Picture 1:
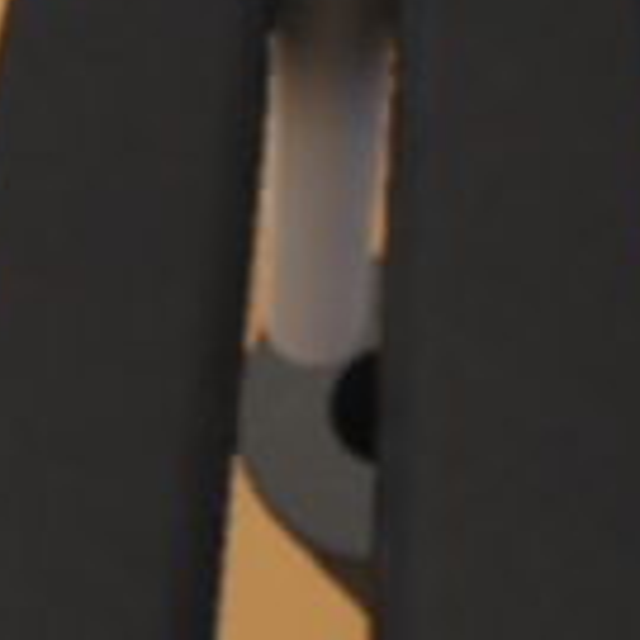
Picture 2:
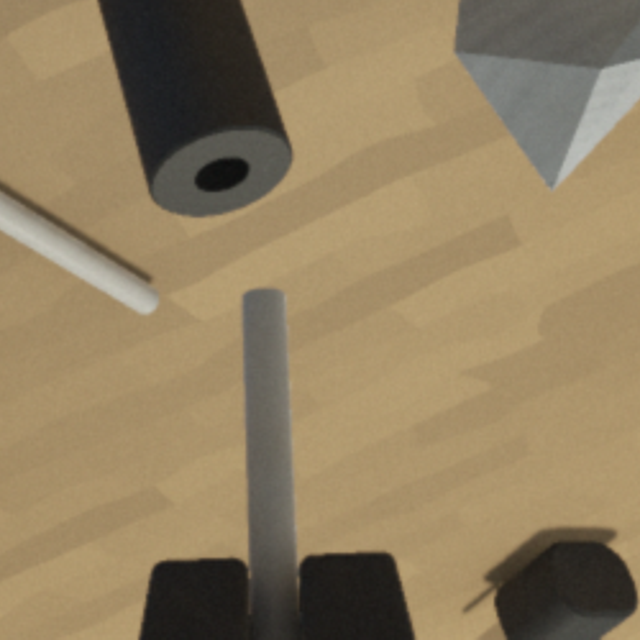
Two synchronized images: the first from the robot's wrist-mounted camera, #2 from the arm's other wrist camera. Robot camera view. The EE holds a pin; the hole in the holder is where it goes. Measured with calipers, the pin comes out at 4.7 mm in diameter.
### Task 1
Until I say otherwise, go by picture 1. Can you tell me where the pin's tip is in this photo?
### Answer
(314, 318)
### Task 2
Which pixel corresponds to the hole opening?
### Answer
(389, 405)
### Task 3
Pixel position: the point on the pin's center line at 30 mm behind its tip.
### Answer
(333, 45)
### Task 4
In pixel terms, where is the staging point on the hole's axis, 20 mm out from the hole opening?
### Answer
(305, 290)
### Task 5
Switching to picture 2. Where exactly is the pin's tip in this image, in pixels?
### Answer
(263, 297)
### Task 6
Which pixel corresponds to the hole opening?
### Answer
(222, 174)
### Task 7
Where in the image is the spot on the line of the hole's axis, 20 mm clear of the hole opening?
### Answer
(269, 329)
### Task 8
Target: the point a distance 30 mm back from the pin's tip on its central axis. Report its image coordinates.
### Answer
(274, 592)
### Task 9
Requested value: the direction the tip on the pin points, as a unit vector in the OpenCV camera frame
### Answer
[-0.04, -0.78, 0.62]
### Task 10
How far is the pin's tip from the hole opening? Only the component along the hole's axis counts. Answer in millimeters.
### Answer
16.3 mm
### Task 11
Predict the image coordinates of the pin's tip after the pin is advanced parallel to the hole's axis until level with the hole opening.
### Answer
(225, 172)
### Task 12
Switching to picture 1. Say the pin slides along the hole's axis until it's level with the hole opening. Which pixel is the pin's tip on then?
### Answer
(381, 409)
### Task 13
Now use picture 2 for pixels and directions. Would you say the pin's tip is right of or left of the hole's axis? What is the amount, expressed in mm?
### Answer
right, 0.4 mm
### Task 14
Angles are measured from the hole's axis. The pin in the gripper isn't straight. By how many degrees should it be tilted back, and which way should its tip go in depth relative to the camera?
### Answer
3°, tip away from the camera
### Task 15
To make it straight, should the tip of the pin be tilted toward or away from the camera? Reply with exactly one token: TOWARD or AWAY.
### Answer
AWAY
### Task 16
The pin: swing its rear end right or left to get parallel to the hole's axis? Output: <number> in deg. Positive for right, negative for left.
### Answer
+14
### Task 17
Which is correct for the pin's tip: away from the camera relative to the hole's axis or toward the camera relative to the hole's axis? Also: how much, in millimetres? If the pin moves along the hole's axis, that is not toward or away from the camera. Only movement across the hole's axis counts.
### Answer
toward, 0.2 mm
